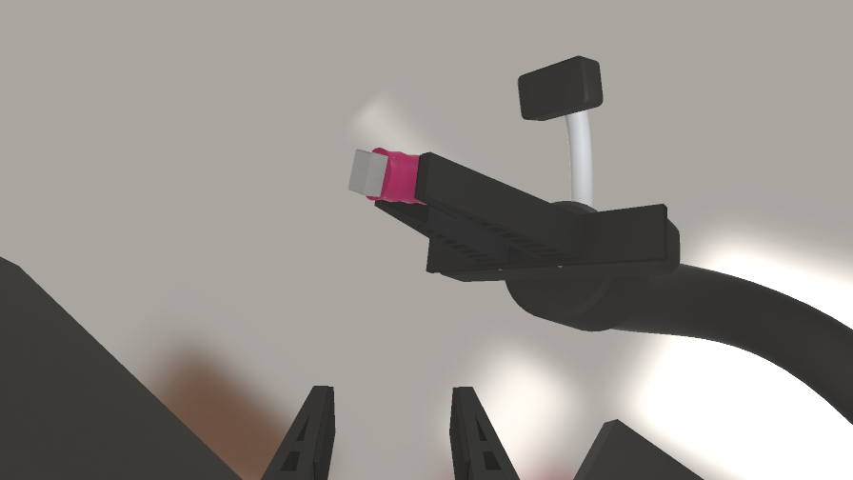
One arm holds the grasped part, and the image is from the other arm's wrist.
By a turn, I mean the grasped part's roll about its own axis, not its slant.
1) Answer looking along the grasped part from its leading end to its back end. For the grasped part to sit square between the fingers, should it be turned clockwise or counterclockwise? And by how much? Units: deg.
Counterclockwise, 22.0°
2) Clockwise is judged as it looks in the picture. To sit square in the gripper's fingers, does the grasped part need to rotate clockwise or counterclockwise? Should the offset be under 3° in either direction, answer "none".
Counterclockwise
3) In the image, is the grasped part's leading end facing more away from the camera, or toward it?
Toward
